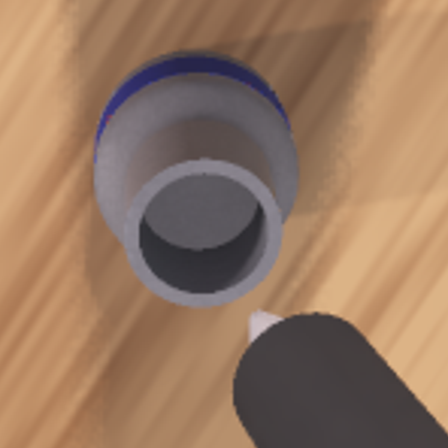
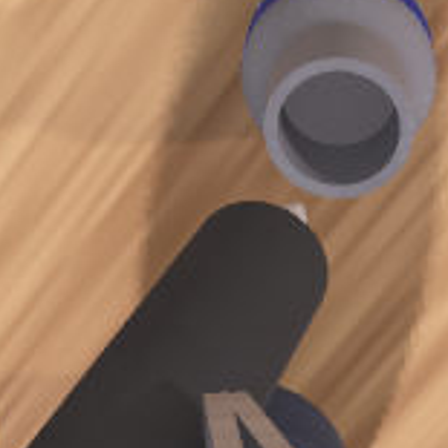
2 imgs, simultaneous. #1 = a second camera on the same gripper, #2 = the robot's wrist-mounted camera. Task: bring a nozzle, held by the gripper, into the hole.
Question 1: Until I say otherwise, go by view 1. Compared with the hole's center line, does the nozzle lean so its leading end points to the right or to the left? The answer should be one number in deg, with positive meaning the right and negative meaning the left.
-12

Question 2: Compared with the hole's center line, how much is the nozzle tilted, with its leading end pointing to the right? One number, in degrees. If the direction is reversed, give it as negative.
-12

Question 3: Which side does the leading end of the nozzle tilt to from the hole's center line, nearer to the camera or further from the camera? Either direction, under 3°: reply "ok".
ok

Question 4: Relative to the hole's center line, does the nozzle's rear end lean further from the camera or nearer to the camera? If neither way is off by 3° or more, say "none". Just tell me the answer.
none

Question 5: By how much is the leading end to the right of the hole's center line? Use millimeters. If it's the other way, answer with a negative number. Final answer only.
4.7

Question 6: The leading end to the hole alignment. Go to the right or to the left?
Left
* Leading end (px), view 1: [258, 319]
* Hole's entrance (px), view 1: [203, 234]
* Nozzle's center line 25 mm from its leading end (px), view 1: [332, 420]
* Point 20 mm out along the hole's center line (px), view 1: [210, 298]
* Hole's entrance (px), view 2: [338, 128]
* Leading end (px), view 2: [296, 210]
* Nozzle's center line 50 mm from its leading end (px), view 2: [156, 422]
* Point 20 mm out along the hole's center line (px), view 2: [338, 186]
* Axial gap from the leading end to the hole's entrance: 27.5 mm
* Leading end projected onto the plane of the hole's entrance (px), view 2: [301, 129]
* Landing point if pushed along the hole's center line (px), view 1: [242, 229]

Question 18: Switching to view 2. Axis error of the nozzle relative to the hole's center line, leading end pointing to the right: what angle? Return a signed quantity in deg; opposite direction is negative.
12

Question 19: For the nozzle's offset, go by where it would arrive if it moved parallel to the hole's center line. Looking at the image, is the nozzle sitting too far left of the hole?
Yes

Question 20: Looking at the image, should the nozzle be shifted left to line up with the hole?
No
